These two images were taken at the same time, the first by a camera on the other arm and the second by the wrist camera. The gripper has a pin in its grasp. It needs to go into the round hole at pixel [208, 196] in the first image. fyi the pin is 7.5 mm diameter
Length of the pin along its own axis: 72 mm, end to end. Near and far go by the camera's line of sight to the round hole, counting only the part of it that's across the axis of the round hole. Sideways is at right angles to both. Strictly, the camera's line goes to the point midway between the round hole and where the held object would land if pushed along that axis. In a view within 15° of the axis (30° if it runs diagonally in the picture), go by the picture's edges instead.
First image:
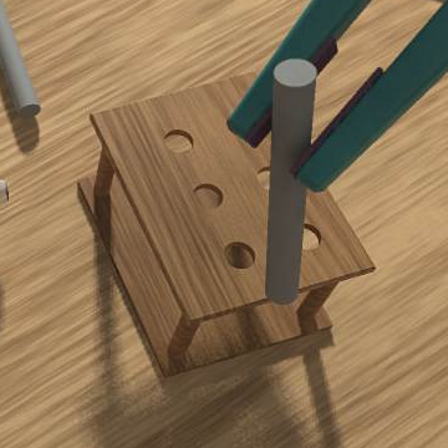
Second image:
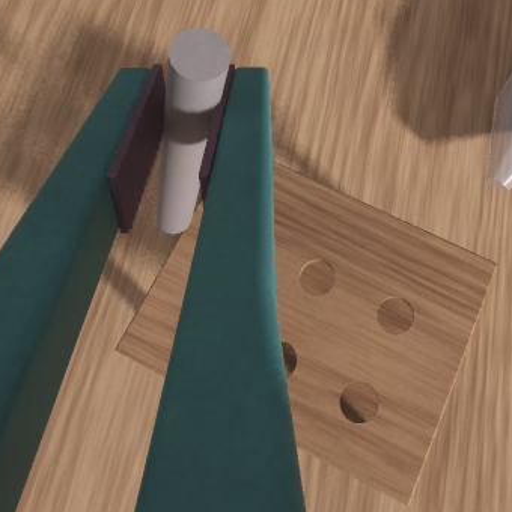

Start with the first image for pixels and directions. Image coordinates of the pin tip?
x=281, y=291

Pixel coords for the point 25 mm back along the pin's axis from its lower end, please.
x=285, y=227

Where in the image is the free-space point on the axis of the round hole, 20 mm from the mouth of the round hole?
x=225, y=153

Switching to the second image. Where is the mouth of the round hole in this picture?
x=317, y=277

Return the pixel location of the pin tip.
x=174, y=216

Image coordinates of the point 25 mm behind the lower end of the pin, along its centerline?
x=180, y=178

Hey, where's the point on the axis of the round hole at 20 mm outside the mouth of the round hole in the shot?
x=314, y=259

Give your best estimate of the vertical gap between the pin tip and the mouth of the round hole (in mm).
6 mm

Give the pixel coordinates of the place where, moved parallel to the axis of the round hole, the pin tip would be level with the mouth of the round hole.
x=179, y=223

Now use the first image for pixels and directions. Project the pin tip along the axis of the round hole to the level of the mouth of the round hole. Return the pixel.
x=274, y=302

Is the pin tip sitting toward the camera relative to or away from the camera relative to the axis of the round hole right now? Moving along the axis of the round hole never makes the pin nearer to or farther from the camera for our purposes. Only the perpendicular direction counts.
toward

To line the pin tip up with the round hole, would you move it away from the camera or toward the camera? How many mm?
away, 20 mm

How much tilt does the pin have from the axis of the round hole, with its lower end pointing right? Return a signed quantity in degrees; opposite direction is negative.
14

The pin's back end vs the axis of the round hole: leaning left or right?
left

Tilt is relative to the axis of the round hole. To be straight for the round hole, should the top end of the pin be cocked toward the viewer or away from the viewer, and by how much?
Toward the viewer, 2°

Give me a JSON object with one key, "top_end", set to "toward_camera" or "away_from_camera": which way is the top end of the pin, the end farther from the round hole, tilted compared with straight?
{"top_end": "away_from_camera"}

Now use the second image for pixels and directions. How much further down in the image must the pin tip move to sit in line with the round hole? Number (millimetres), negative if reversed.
12

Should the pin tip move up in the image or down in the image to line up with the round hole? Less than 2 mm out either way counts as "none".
down
